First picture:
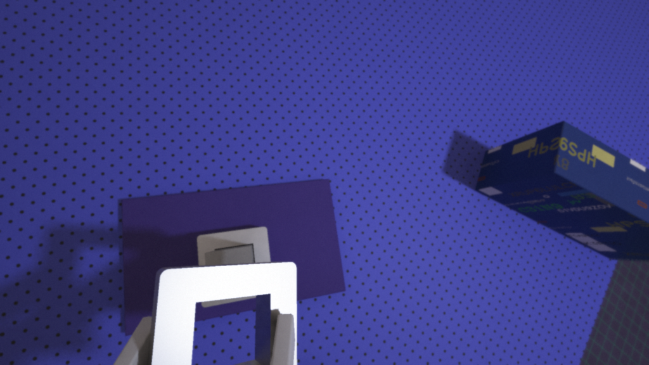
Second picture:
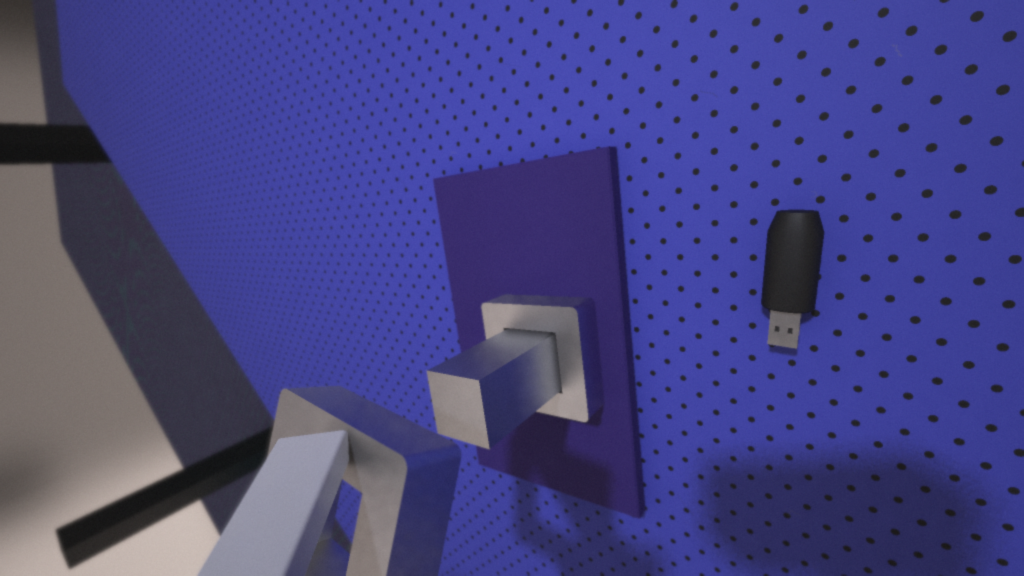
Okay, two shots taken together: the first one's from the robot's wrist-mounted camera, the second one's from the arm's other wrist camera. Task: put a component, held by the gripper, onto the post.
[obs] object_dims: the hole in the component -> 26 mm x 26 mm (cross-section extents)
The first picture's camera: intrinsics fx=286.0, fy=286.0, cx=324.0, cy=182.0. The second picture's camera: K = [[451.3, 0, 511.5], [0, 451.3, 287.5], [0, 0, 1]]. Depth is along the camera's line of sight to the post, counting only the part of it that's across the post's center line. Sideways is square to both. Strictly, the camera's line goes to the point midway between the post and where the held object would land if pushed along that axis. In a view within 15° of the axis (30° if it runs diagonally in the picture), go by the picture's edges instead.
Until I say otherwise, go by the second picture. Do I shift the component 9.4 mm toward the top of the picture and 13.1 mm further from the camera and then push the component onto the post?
Not yet. Swing the component's tail end 17° toward the bottom of the picture and 13° further from the camera, pivoting on its leading end. Turn it 8° anticlockwise, as seen from its tail end. Then make that move, and push it straight on.
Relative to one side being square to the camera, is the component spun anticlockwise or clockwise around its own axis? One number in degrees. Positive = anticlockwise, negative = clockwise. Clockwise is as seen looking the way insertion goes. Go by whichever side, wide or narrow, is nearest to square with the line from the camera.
-35
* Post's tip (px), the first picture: (230, 272)
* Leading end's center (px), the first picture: (222, 329)
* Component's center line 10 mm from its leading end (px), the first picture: (230, 335)
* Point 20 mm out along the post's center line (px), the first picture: (226, 276)
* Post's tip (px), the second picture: (457, 408)
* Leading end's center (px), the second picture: (372, 509)
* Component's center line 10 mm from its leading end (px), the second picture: (334, 521)
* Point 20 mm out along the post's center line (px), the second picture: (411, 438)
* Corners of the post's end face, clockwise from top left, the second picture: (426, 370), (478, 380), (489, 449), (437, 433)
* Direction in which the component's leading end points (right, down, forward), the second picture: [0.58, 0.13, 0.80]
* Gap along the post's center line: 46.3 mm
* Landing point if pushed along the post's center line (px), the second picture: (494, 418)
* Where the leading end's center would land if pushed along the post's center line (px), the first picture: (232, 303)
